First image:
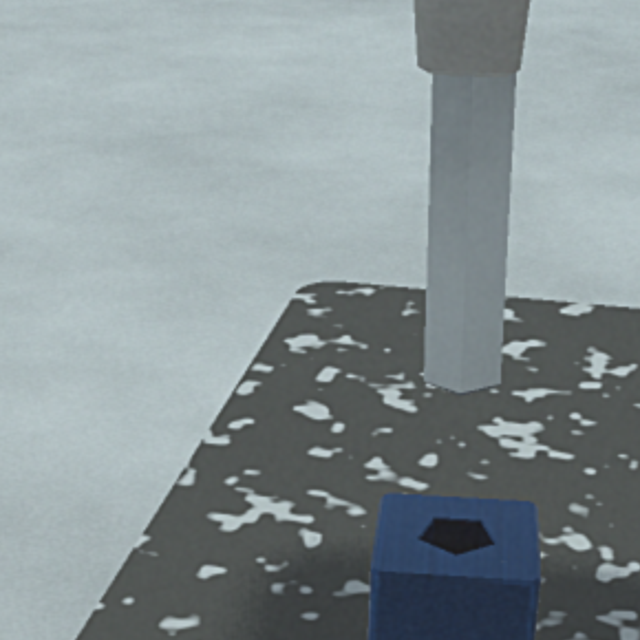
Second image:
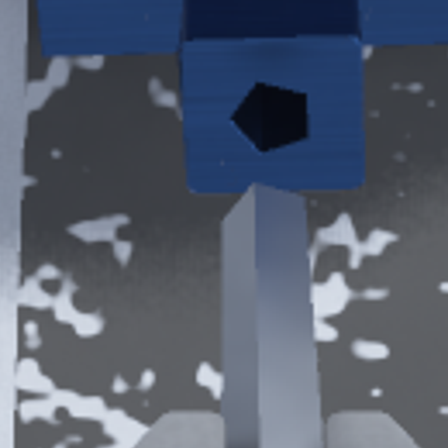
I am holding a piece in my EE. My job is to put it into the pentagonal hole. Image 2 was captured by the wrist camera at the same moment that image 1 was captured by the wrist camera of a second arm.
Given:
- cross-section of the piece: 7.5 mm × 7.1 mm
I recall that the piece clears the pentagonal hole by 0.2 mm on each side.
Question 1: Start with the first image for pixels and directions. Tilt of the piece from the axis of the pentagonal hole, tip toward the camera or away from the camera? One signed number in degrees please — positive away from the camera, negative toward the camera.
-1
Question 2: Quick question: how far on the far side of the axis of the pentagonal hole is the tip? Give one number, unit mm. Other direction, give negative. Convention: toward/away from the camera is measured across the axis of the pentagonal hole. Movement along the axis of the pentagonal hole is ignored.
-0.4
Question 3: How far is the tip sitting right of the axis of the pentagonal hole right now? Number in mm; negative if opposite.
-0.5
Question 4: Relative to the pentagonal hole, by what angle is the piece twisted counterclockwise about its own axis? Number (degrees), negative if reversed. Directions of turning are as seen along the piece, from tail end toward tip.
-2
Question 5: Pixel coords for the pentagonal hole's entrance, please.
(457, 534)
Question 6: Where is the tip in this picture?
(462, 382)
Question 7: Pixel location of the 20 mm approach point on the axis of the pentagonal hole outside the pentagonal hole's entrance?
(469, 358)
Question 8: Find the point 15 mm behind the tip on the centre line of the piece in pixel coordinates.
(468, 235)
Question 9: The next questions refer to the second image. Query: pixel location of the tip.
(267, 216)
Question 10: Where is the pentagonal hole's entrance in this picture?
(272, 118)
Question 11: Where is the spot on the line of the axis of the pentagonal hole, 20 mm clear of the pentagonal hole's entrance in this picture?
(272, 237)
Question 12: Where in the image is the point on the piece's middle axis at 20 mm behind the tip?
(273, 357)
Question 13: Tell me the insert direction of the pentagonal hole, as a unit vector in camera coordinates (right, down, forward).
[0.00, -0.40, 0.92]
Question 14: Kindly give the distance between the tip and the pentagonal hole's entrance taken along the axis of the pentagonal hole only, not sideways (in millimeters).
17.6 mm
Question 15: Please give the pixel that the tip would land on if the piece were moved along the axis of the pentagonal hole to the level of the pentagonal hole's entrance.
(268, 114)
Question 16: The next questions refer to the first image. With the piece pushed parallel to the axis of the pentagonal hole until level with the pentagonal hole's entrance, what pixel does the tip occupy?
(452, 536)
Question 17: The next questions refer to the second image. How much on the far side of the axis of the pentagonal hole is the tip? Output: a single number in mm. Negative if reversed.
-0.5
